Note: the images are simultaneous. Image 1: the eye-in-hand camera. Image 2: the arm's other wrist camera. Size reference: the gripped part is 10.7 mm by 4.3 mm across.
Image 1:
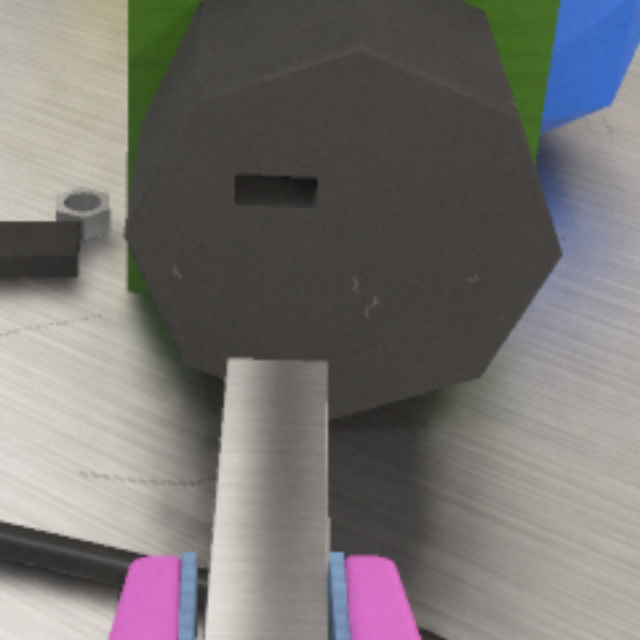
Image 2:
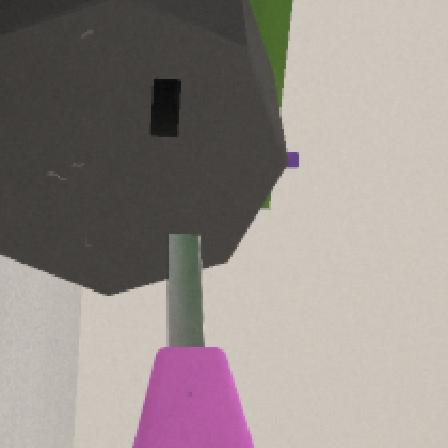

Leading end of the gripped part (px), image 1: x=276, y=376
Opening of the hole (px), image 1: x=275, y=191
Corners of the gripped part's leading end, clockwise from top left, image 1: x=227, y=358, x=326, y=361, x=325, y=393, x=227, y=390
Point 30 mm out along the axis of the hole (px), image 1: x=276, y=317
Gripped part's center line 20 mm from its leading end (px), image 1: x=272, y=502
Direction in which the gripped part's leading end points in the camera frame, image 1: [0.05, -0.46, 0.89]
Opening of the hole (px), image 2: x=165, y=108
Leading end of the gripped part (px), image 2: x=183, y=267
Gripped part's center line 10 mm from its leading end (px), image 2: x=184, y=312
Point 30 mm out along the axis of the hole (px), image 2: x=165, y=207
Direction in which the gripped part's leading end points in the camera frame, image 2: [0.00, -0.42, 0.91]
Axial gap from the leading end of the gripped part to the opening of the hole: 44.6 mm
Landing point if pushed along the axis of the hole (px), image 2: x=180, y=108
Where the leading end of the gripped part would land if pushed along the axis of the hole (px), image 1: x=275, y=175

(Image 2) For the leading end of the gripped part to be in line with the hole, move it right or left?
Left

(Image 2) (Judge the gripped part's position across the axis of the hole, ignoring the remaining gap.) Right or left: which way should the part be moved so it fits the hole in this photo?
left

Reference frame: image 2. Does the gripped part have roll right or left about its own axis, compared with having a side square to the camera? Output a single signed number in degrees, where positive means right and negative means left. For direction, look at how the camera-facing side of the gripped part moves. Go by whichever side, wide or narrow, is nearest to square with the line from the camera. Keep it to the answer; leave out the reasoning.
2
